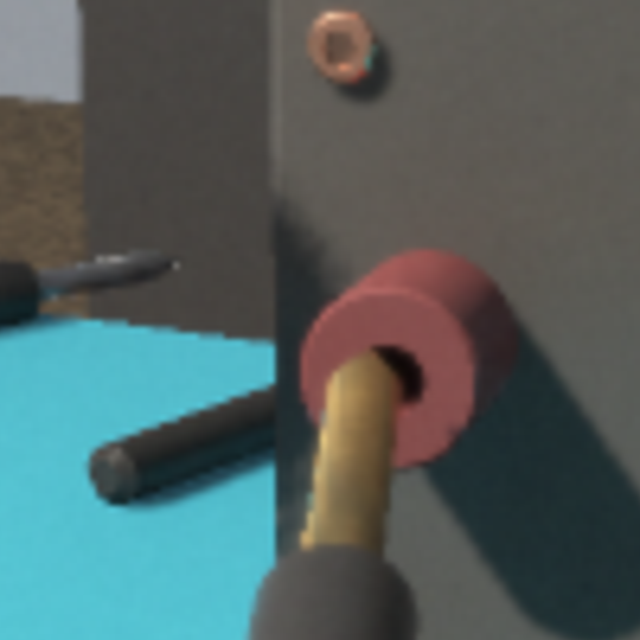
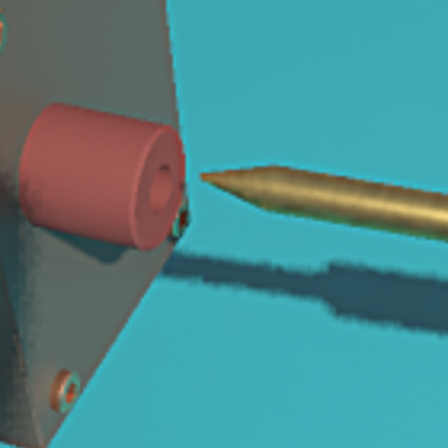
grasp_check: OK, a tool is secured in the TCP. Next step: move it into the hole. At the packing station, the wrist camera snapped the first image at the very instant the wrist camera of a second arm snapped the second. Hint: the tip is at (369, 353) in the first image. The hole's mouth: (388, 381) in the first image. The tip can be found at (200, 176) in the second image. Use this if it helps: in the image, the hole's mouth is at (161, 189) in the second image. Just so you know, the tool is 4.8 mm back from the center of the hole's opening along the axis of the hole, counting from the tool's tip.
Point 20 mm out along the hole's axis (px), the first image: (312, 456)
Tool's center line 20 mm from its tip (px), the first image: (354, 470)
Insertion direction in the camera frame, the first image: [0.25, -0.41, 0.88]
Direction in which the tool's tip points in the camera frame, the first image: [0.05, -0.54, 0.84]
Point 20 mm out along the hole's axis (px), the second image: (343, 229)
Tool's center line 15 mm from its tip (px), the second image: (346, 201)
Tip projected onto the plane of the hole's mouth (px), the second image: (157, 167)
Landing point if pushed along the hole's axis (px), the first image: (386, 337)

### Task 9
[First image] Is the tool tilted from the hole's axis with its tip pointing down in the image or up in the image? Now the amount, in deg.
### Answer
7° up

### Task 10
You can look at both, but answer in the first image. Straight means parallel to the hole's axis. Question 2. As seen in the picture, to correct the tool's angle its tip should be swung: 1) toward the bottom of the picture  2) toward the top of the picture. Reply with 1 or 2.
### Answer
1

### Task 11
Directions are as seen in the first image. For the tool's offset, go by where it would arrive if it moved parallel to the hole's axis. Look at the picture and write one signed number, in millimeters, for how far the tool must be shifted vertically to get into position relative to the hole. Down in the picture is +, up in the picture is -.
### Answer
+3.1 mm

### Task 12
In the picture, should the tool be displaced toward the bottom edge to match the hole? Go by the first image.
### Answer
Yes

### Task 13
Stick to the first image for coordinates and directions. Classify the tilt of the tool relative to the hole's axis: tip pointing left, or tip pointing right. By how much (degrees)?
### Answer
12° left

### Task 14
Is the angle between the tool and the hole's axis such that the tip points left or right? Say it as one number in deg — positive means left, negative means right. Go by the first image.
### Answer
+12

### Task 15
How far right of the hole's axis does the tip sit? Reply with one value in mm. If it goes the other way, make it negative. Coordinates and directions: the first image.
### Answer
-0.1

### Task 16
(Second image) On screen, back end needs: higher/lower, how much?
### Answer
Lower, 3°

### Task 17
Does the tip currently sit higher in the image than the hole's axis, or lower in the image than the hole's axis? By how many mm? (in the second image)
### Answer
2.2 mm higher

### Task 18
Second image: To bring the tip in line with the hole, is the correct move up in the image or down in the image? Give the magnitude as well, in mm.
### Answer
2.2 mm down
